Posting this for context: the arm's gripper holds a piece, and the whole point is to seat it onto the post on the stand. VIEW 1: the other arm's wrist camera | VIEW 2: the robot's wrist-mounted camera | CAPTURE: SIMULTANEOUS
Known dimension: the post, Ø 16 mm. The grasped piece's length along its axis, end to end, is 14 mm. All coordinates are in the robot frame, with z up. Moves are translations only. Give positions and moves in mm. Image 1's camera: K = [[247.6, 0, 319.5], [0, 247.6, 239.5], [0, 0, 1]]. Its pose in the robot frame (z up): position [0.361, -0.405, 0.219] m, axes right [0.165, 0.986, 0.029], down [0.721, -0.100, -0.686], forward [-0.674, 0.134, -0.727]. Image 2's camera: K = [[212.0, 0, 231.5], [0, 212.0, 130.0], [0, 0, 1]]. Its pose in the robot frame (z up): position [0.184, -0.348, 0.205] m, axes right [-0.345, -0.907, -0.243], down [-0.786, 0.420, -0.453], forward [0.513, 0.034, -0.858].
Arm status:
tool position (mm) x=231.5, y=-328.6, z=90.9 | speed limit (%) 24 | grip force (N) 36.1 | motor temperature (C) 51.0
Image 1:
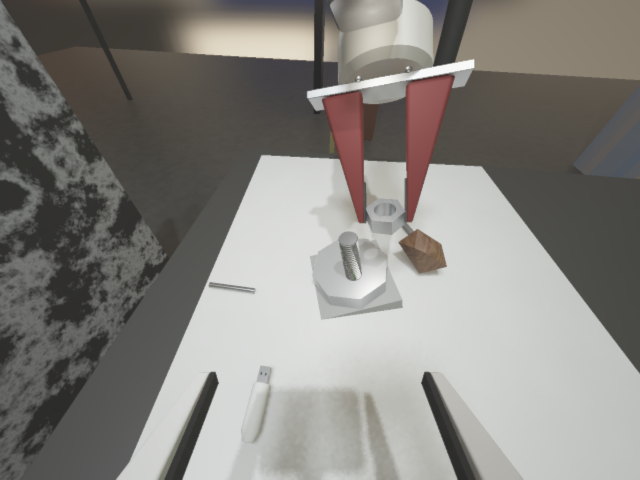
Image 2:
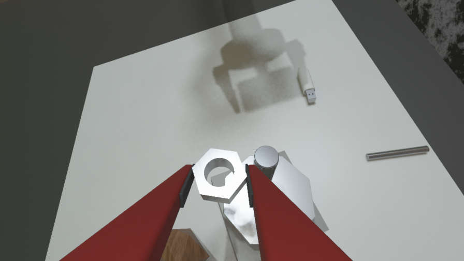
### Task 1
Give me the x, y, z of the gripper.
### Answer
x=231.5, y=-328.6, z=90.9

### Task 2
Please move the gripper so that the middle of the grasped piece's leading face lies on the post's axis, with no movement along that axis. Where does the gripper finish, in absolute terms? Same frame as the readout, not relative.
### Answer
x=236.2, y=-359.5, z=84.0
